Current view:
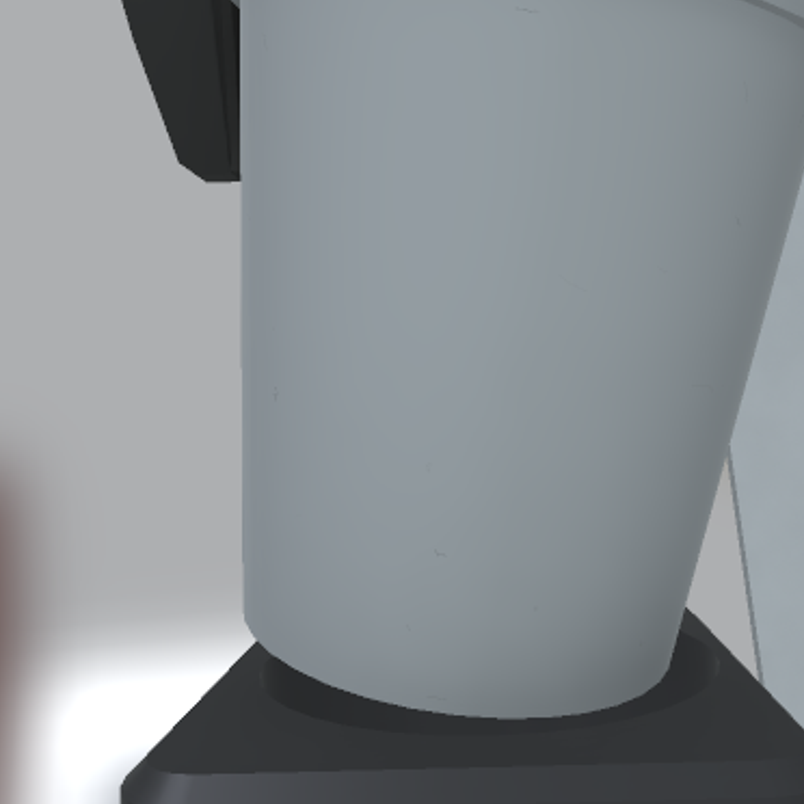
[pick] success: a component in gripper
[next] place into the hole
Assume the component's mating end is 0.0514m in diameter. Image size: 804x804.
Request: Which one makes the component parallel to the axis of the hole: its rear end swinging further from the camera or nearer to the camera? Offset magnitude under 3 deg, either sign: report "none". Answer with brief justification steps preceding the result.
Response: If it were straight, the component would be seen about 77° from end-on
It's seen about 69° from end-on
Its rear end leans 77 - 69 = 8° nearer to the camera, so its leading end points further from the camera
Answer: Further

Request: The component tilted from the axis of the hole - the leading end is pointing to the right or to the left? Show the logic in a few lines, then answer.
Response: Leading end at [459, 615]
50 mm back along its center line: [513, 200]
If it were straight, that would be at [448, 204]
The difference has a component of 64.4 px to the right
At about 8.52 px/mm, that's 64.4 / 8.52 = 7.6 mm
Its rear end leans asin(7.6 / 50) = 9° that way, so its leading end points to the left
Answer: Left

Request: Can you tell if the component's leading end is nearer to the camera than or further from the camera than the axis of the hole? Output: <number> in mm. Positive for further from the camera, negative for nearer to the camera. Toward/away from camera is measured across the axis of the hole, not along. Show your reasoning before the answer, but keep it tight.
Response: Leading end at [459, 615], hole at [489, 656]
Gap along the axis ≈ 5.7 mm
Pushed straight in, it lands at [460, 662]
Its miss has a component of 4.4 px nearer to the camera
Scale that way ≈ 2.21 px/mm
Offset = 4.4 / 2.21 = 2.0 mm
Answer: -2.0
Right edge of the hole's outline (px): [711, 649]
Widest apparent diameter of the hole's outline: 457 px
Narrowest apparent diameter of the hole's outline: 127 px
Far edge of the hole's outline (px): [485, 607]
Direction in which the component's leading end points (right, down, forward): [-0.13, 0.98, 0.16]
